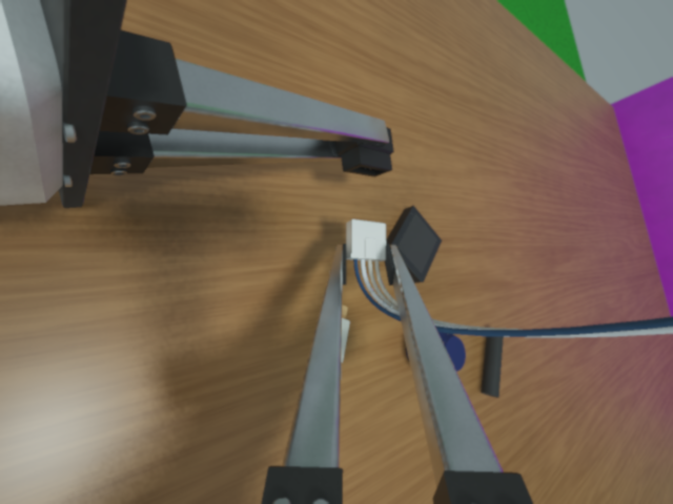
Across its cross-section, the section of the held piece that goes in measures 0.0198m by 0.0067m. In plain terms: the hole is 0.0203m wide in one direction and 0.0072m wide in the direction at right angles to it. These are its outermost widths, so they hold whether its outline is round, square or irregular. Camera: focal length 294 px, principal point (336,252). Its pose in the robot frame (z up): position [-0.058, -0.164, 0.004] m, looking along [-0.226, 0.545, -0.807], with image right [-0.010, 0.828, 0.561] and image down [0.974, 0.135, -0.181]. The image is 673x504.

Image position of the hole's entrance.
(368,171)

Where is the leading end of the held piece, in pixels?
(366,222)

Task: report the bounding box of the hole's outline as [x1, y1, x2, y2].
[350, 166, 385, 175]

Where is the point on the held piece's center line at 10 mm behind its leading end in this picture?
(366,241)

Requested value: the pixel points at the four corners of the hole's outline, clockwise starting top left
(350,171), (360,166), (385,171), (375,175)

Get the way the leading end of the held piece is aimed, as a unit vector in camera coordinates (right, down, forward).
[0.01, -0.99, 0.16]

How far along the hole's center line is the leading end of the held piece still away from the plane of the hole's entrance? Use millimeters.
27 mm

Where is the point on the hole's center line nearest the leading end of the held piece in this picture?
(375,221)

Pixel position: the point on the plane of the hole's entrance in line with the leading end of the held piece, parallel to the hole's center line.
(359,173)

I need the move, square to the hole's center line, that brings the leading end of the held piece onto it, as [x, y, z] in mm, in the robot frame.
[-0.2, 2.4, 4.7]

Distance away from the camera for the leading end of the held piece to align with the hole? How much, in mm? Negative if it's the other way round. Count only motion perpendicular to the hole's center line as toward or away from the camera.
-2

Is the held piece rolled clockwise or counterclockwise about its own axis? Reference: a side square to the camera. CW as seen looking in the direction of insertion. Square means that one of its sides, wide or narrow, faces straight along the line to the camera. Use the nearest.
Clockwise

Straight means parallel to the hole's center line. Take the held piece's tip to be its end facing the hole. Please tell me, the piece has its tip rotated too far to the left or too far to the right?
Too far to the right.

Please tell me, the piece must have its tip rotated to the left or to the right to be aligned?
To the left.

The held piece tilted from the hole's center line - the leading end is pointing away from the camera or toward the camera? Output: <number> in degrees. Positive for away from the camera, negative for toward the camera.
8

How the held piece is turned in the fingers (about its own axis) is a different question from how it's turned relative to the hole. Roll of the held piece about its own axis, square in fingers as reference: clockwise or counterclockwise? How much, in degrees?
Clockwise, 25°

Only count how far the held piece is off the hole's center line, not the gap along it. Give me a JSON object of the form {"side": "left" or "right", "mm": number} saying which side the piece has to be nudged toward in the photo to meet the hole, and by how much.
{"side": "right", "mm": 5}

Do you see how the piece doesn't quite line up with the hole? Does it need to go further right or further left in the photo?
It needs to go further right.

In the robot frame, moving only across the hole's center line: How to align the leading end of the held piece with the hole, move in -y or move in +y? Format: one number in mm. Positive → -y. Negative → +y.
-2

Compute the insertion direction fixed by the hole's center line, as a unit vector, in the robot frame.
[-0.97, -0.22, 0.08]

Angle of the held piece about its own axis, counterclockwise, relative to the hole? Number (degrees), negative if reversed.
19
